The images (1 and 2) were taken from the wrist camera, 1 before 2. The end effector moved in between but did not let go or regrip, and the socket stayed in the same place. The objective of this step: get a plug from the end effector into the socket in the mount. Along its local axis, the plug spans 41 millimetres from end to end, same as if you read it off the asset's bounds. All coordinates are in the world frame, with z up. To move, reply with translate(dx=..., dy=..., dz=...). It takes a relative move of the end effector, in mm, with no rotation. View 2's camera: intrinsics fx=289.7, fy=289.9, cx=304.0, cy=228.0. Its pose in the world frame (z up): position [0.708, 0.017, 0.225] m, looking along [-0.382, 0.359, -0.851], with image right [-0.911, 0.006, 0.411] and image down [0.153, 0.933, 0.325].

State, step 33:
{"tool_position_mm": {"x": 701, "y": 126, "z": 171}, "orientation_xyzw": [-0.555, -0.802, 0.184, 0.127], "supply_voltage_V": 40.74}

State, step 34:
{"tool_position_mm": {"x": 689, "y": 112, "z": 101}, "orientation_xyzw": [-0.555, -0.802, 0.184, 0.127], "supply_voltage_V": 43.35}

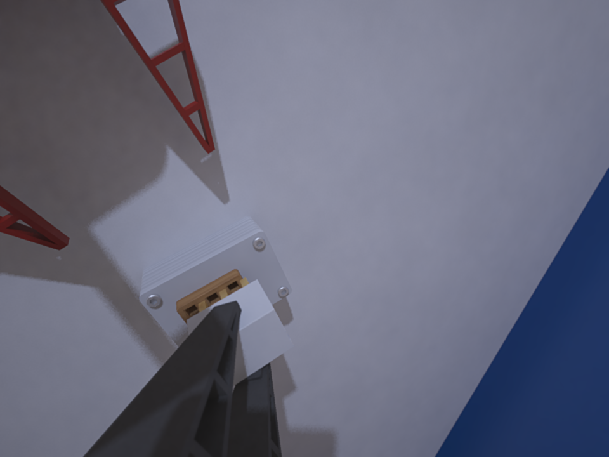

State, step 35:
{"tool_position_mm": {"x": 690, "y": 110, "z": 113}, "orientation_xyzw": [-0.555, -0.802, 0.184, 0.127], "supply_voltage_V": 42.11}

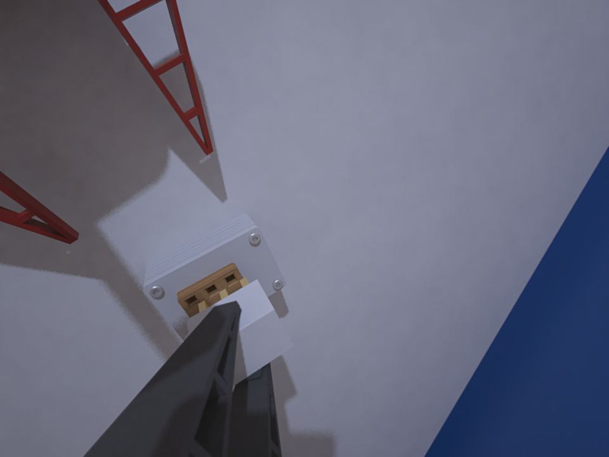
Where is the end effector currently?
{"x": 690, "y": 110, "z": 113}

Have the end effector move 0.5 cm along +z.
translate(dx=0, dy=0, dz=5)

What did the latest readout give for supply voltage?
42.11 V

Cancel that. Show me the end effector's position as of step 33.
{"x": 701, "y": 126, "z": 171}
